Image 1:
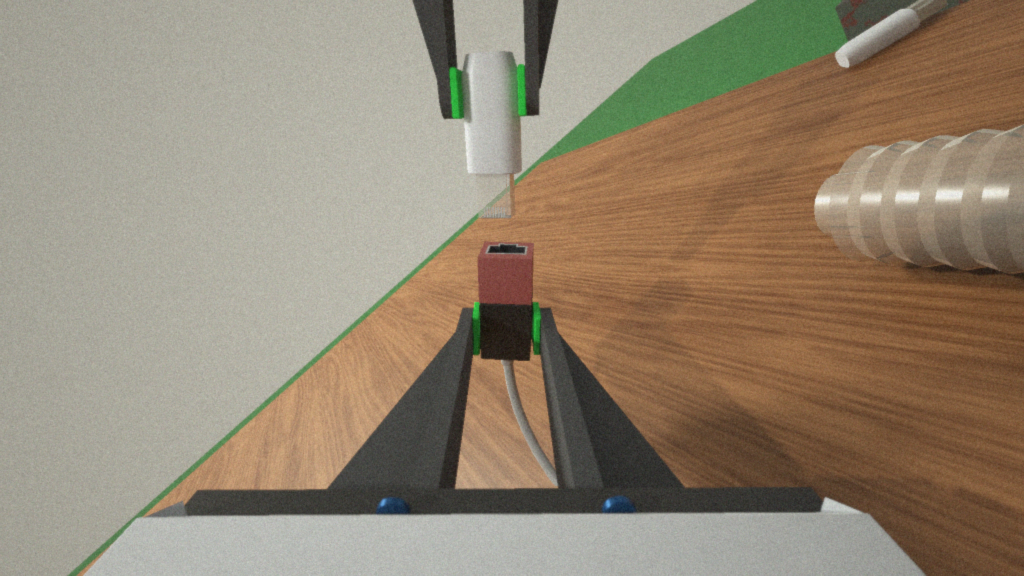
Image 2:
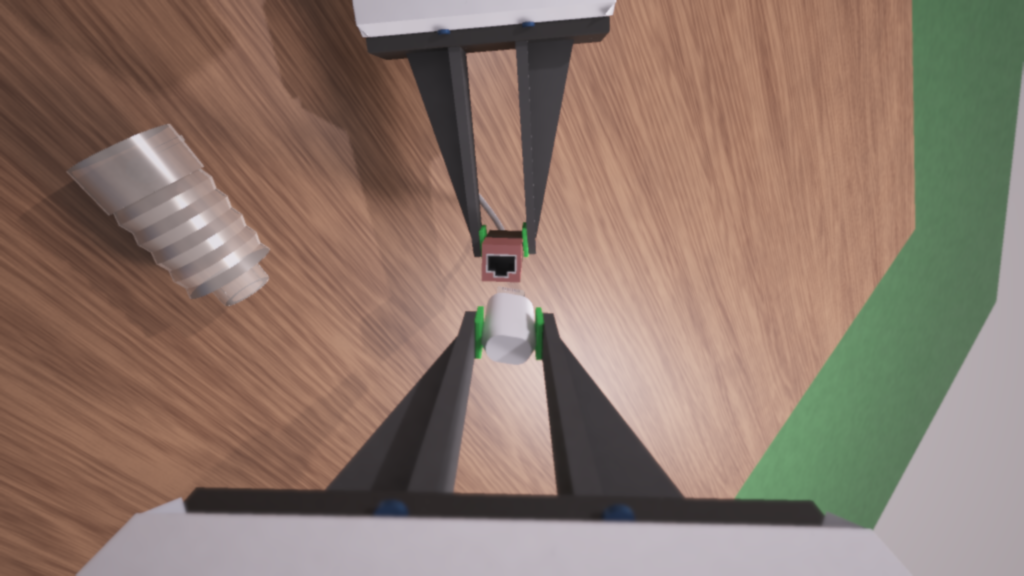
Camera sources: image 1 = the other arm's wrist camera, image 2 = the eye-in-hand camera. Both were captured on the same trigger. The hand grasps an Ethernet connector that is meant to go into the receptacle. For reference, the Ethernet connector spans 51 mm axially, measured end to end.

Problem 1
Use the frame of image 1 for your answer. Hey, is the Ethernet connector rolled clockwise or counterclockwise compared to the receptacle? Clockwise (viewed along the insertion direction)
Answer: clockwise
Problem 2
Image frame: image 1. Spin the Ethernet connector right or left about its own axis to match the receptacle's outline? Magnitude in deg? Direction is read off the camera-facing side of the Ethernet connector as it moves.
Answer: 9° right
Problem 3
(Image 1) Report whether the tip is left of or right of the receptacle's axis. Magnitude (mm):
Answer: 3.2 mm left
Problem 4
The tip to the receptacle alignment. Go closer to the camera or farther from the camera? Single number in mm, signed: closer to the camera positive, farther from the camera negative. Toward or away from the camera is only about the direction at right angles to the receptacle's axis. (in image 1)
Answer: +12.2
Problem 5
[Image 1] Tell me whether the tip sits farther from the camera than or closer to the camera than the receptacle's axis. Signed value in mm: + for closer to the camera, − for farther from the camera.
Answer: -12.2
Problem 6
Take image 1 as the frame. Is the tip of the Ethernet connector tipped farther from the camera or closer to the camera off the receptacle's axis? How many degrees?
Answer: 3° closer
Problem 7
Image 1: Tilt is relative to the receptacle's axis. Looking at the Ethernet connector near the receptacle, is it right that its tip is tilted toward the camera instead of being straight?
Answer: Yes
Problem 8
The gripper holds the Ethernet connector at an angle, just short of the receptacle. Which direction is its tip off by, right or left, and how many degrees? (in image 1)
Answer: Right, 2 degrees
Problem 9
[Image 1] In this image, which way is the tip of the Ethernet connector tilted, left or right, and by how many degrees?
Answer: Right, 2 degrees
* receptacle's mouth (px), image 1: (506, 249)
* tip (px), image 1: (497, 216)
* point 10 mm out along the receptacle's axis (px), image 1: (506, 220)
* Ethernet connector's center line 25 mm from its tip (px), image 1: (493, 142)
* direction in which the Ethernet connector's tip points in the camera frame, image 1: [0.04, 0.93, 0.36]
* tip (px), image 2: (509, 295)
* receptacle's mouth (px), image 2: (501, 263)
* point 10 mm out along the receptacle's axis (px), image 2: (499, 269)
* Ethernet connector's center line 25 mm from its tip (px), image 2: (509, 318)
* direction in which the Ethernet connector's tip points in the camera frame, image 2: [0.00, -0.33, 0.94]
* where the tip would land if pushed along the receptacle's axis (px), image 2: (510, 289)
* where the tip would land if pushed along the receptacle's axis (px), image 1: (497, 239)
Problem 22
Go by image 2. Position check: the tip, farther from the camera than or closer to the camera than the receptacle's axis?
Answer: farther
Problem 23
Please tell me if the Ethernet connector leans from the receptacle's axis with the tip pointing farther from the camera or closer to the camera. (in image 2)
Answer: closer
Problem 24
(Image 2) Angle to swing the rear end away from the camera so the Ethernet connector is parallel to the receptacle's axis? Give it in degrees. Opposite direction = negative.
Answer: -2
